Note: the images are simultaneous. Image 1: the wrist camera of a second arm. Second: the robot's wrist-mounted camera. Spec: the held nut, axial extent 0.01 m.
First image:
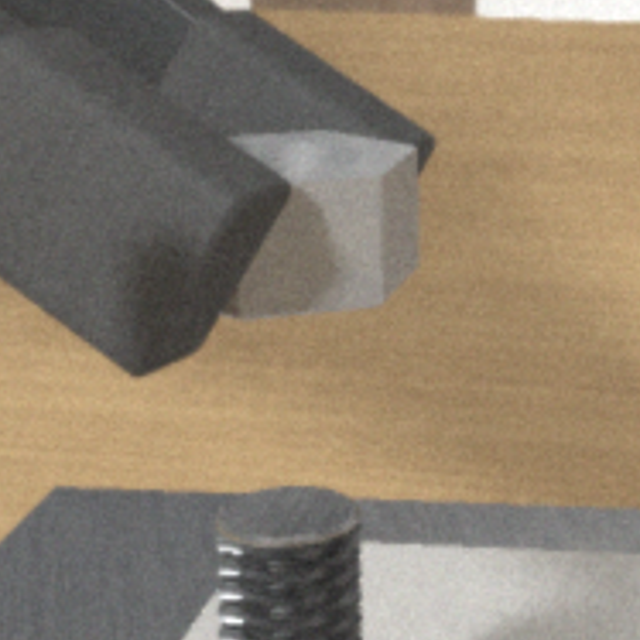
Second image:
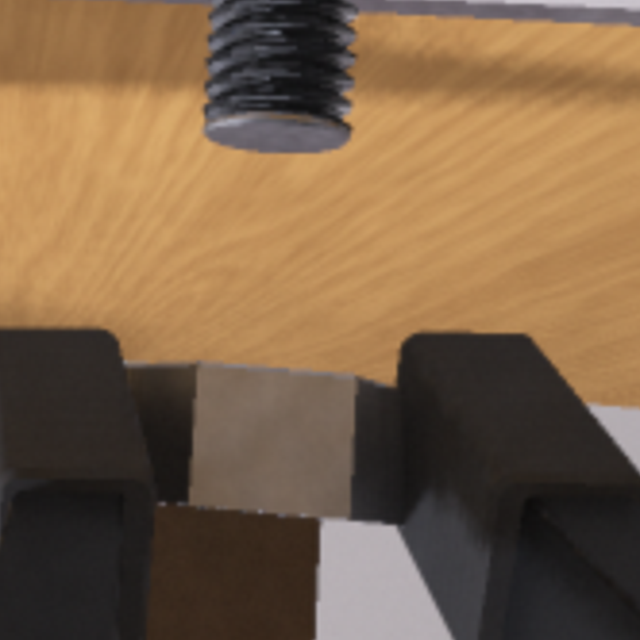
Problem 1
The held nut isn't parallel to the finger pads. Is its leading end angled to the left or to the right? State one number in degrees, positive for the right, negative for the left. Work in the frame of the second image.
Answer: 5

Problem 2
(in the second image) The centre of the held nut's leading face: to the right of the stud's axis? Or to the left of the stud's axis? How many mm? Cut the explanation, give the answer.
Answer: 0.0 mm
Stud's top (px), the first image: [288, 510]
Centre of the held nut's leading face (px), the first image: [284, 282]
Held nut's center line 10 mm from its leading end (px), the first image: [282, 159]
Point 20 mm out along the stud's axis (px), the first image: [284, 268]
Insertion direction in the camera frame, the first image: [0.00, 0.99, 0.10]
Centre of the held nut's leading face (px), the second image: [261, 377]
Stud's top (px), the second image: [275, 139]
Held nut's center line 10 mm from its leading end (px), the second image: [254, 509]
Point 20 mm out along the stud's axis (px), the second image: [260, 392]
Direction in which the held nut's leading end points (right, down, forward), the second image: [0.09, -0.98, 0.19]
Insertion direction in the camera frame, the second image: [0.09, -0.98, 0.19]
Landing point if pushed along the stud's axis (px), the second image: [275, 139]
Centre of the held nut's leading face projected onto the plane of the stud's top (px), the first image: [288, 510]
